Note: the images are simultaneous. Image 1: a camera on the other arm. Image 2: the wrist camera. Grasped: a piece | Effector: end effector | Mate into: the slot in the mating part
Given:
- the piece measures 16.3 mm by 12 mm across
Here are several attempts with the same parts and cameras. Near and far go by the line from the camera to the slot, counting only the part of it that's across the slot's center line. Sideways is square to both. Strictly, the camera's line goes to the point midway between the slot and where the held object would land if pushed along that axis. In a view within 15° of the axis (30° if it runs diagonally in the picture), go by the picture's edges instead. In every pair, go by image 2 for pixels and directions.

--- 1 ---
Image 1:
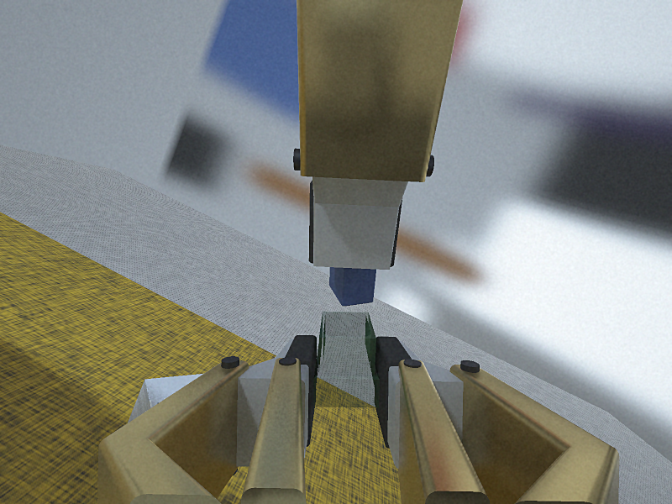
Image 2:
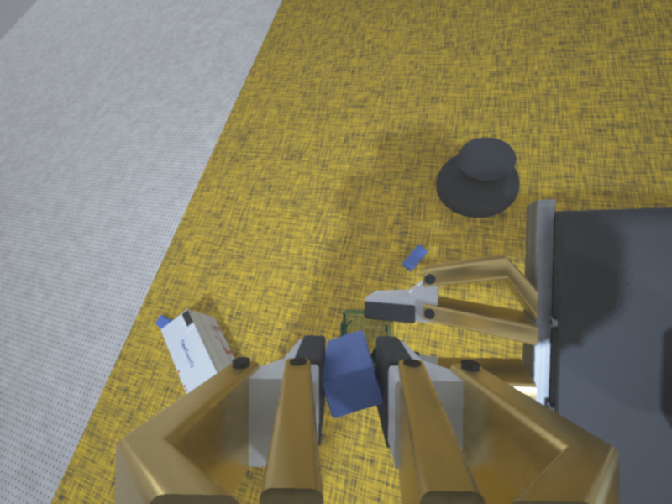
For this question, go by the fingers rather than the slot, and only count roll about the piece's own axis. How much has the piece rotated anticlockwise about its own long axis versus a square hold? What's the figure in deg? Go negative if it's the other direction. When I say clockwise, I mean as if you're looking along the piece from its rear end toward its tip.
18
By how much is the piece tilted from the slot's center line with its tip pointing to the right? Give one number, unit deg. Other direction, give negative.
-10
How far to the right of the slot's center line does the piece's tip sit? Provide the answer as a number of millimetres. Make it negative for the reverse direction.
-5.9
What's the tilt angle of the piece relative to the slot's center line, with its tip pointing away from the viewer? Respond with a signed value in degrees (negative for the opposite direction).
6
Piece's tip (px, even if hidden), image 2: x=348, y=348
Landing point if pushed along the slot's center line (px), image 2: x=352, y=341
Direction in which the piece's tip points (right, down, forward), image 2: [0.01, 0.00, 1.00]

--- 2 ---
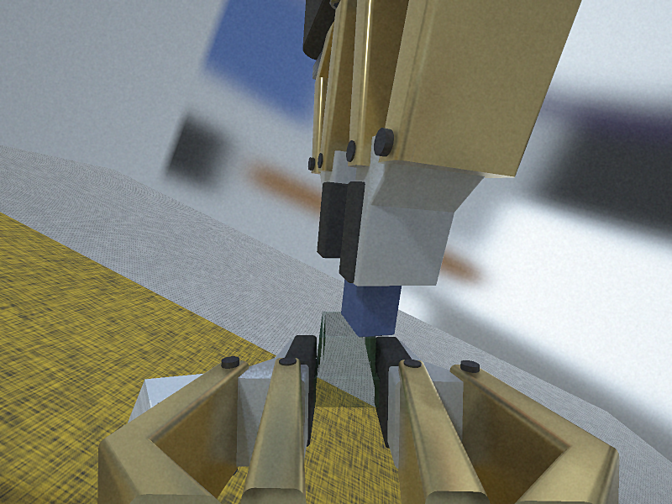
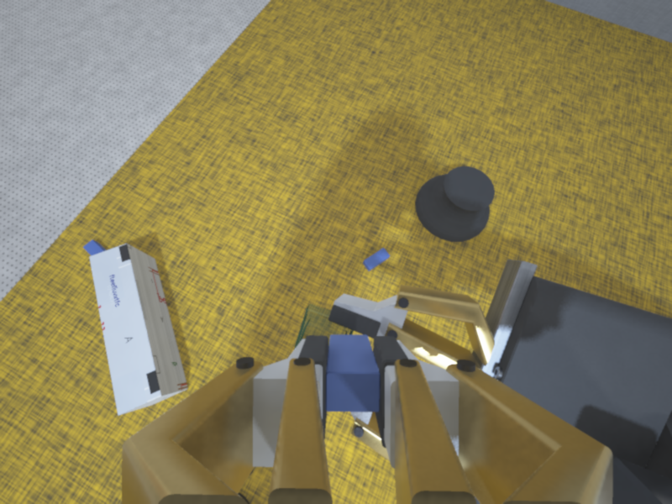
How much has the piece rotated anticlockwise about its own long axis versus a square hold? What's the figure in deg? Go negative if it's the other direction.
0
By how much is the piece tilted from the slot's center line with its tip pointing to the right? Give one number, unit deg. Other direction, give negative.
-3
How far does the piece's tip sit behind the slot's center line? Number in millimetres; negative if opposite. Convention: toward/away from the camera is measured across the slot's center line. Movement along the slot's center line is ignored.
-4.4
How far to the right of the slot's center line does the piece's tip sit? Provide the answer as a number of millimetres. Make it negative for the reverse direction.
12.2
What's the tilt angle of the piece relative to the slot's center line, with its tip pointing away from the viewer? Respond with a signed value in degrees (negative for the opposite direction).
4
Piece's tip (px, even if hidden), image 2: x=348, y=348
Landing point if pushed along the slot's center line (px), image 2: x=349, y=343
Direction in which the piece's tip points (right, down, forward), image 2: [0.01, 0.00, 1.00]

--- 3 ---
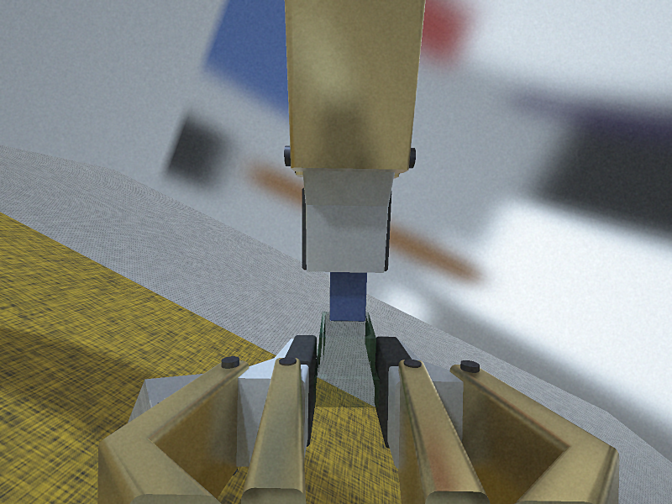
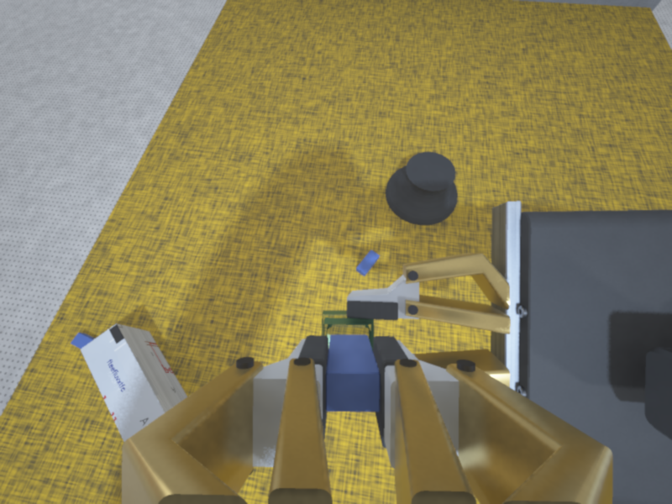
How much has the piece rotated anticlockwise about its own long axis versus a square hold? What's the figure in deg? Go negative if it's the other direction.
0
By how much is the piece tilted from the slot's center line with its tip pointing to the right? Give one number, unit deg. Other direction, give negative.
0
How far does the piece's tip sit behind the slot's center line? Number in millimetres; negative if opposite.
0.0
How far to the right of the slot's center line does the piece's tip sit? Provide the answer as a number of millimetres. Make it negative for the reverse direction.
0.0
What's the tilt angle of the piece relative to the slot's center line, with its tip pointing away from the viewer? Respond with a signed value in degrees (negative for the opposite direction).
0
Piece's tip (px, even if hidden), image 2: x=348, y=348
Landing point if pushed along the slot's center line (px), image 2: x=348, y=345
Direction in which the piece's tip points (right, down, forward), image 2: [0.01, 0.00, 1.00]
